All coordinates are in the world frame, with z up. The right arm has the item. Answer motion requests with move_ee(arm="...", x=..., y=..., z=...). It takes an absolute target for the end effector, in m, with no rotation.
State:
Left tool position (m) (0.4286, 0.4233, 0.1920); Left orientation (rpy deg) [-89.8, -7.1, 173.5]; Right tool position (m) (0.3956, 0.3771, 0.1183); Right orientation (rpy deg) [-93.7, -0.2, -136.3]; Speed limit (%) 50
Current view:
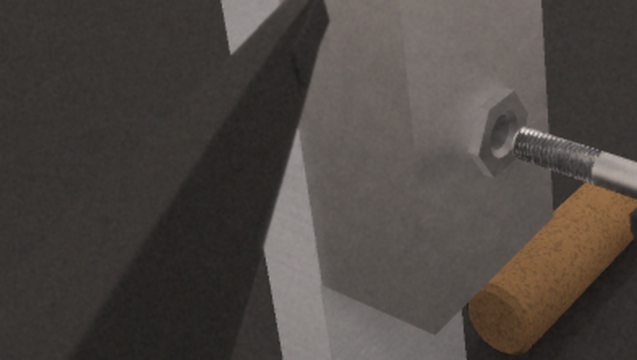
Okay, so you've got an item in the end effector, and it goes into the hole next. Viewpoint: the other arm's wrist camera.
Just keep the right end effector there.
move_ee(arm="right", x=0.3956, y=0.3771, z=0.1183)
